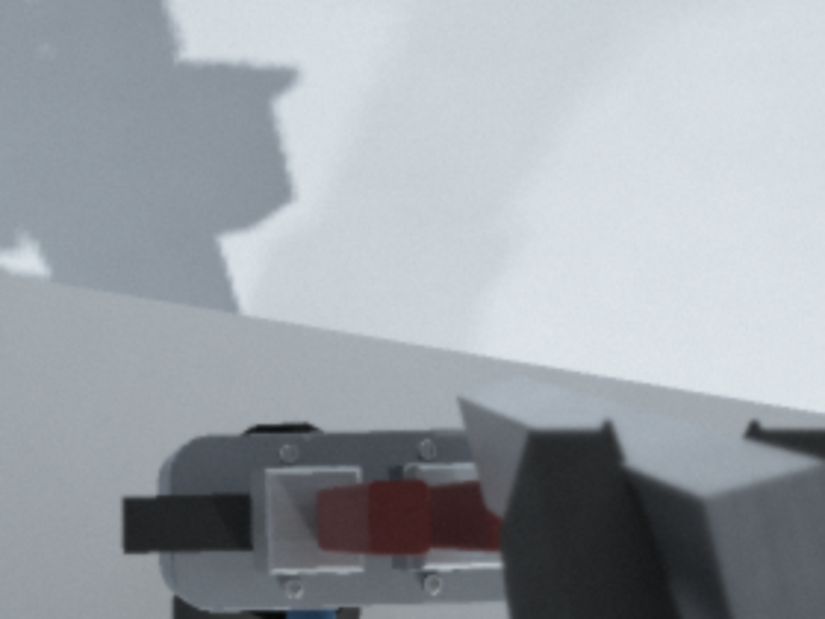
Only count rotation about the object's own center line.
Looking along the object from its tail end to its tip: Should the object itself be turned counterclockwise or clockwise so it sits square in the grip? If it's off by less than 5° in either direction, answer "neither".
clockwise
